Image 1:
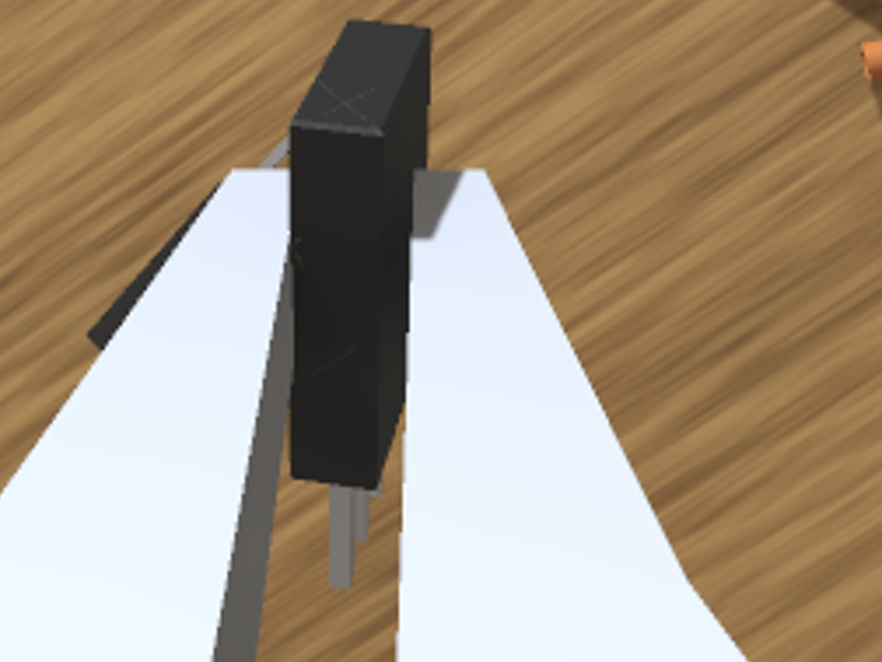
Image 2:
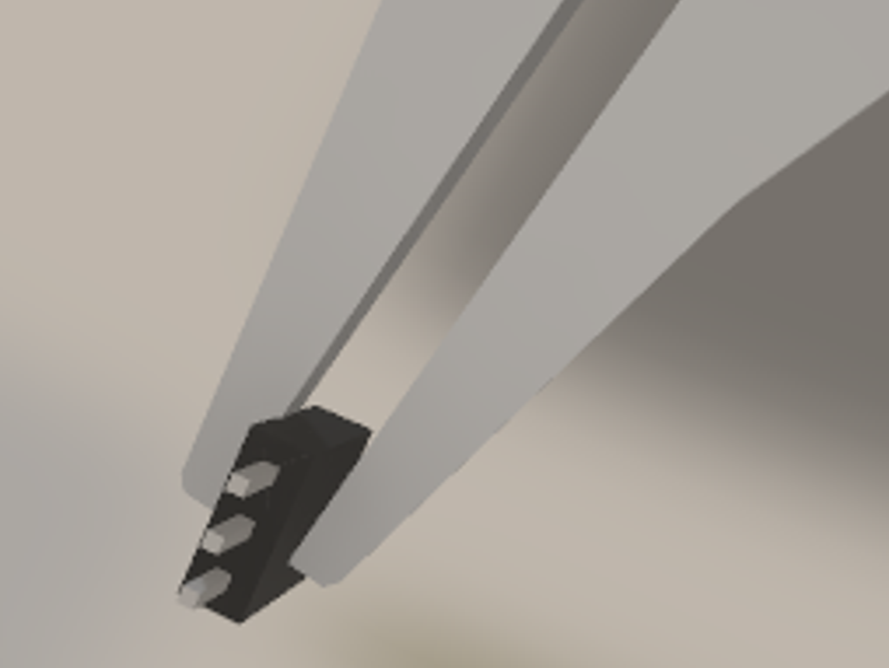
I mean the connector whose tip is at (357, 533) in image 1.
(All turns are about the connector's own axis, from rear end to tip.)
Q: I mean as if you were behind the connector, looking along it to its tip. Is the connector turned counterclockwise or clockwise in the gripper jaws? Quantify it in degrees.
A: Clockwise, 10°

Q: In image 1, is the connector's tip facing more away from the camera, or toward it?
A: Away

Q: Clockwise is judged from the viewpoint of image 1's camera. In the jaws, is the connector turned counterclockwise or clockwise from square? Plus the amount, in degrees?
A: Clockwise, 10°

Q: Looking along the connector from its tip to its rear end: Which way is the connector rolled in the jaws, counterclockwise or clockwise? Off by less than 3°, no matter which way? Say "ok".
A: Counterclockwise
